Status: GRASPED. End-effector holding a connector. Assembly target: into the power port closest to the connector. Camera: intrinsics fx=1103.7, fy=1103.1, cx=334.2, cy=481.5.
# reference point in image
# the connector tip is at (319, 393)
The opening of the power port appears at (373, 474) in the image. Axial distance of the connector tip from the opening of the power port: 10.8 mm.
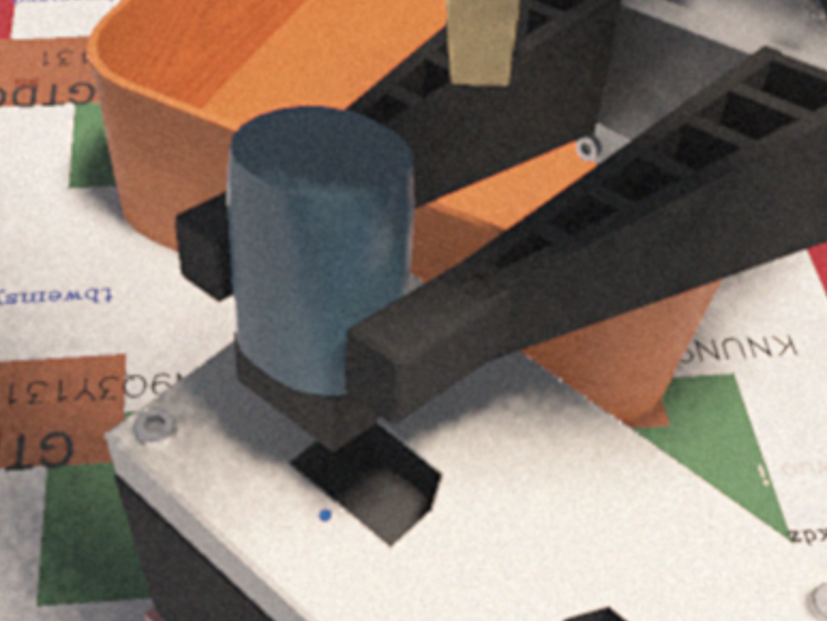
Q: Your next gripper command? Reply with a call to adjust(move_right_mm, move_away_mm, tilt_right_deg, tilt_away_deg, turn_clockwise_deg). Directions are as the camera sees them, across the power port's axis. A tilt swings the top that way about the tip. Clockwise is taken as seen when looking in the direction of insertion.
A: adjust(7.9, -6.6, -1, -11, -1)
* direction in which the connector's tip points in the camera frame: [-0.01, 0.69, 0.72]
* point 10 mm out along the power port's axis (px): (375, 435)
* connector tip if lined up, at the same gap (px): (376, 431)
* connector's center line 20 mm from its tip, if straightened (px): (317, 296)
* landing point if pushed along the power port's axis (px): (320, 437)
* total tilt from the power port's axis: 11°
